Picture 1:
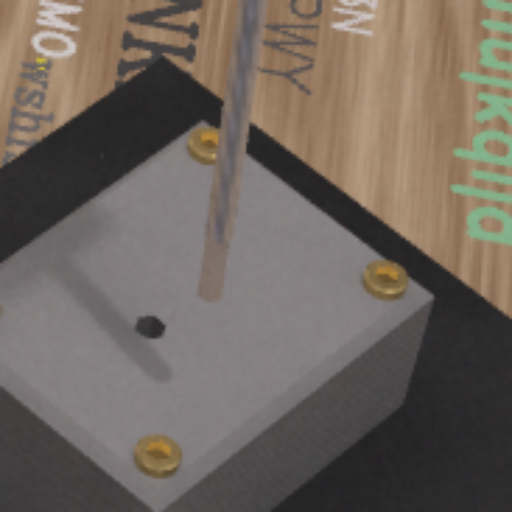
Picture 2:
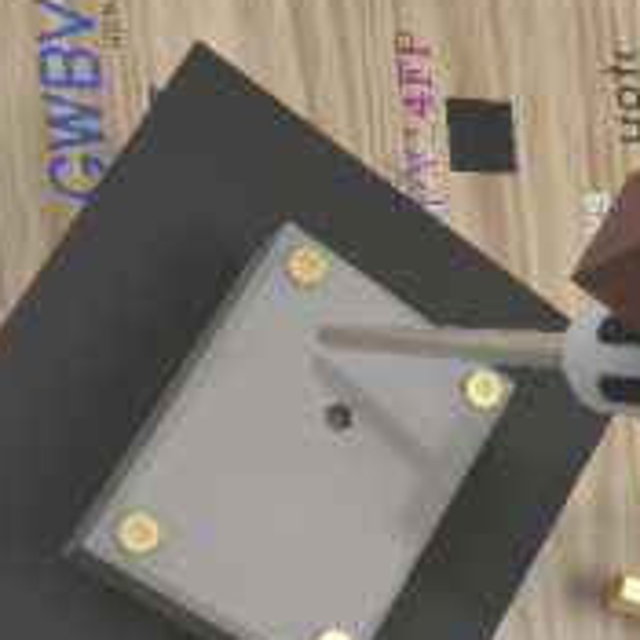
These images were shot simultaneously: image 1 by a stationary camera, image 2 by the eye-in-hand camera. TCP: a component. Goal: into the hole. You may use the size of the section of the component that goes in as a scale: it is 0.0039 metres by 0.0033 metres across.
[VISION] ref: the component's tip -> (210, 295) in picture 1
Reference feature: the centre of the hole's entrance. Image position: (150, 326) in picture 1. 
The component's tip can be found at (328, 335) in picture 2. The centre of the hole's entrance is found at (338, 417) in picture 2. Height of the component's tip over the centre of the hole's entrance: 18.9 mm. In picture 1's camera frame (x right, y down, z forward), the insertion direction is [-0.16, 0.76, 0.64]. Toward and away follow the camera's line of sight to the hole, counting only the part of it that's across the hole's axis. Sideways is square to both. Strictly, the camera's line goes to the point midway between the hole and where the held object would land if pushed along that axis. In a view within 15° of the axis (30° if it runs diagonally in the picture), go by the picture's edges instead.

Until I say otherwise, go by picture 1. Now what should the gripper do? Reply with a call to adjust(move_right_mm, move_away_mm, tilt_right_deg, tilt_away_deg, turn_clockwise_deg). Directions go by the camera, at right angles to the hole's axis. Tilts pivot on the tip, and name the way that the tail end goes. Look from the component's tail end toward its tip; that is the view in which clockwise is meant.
adjust(-7.0, 9.1, 5, -11, 0)
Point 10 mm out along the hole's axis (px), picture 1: (161, 279)
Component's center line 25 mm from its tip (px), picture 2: (397, 340)
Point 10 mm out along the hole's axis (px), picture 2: (357, 409)
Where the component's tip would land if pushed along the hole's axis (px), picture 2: (294, 357)
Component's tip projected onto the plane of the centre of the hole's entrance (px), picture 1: (187, 386)
